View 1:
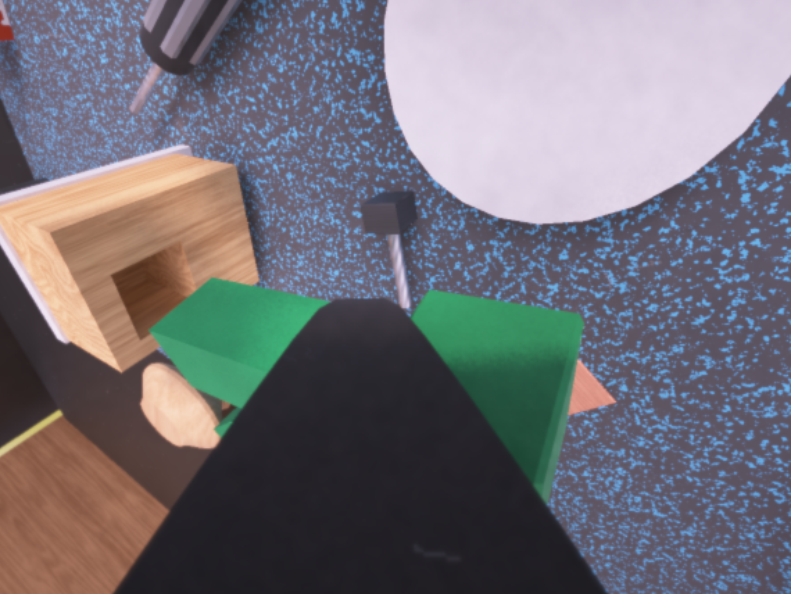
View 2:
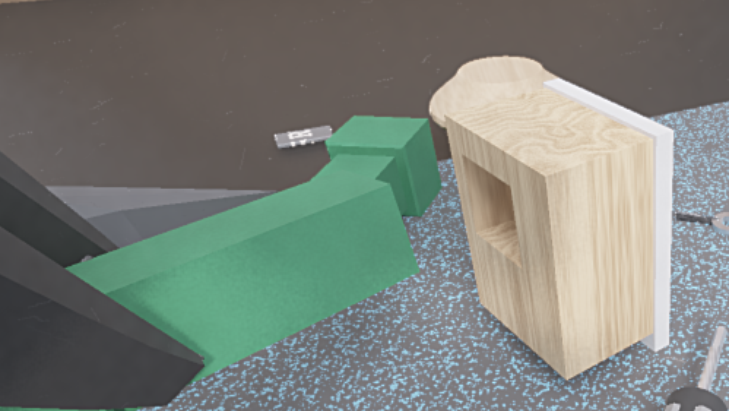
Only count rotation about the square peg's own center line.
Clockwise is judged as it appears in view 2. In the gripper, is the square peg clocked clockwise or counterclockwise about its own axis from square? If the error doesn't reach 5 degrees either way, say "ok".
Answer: Counterclockwise

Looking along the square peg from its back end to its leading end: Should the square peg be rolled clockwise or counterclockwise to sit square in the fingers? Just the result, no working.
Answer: Clockwise

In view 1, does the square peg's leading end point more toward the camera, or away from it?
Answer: Away

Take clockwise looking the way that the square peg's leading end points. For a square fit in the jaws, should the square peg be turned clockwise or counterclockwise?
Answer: Clockwise

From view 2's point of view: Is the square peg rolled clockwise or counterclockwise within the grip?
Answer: Counterclockwise
